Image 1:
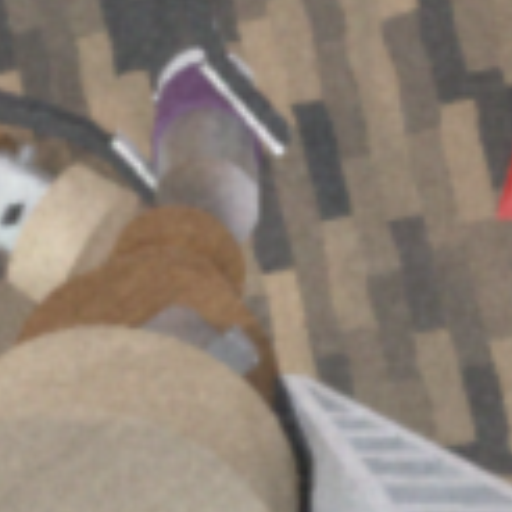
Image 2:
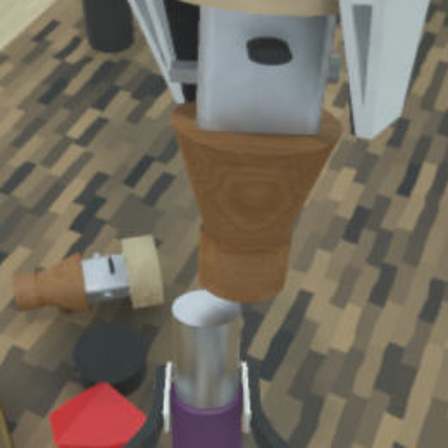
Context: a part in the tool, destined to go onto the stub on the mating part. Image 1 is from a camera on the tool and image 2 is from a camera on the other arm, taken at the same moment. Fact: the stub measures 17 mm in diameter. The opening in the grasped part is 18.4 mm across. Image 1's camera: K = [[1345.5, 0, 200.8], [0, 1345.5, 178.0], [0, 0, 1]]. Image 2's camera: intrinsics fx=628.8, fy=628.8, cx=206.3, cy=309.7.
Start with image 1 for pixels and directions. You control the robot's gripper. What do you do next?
Swing the part's rear end 5 deg to the right, pivoting on its leading end. Shift the part 4.1 mm to the right and 8.0 mm toward the viewer. Then push it straight on.
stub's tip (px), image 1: (205, 206)
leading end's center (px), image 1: (177, 268)
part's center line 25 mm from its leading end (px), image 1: (158, 338)
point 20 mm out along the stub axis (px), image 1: (205, 257)
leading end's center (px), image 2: (241, 277)
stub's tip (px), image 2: (206, 307)
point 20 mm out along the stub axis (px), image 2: (206, 234)
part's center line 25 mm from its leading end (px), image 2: (250, 184)
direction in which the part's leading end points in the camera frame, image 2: [-0.05, 0.80, 0.60]
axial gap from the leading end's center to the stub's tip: 6.8 mm
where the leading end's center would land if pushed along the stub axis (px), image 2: (240, 301)
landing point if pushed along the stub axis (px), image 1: (178, 251)
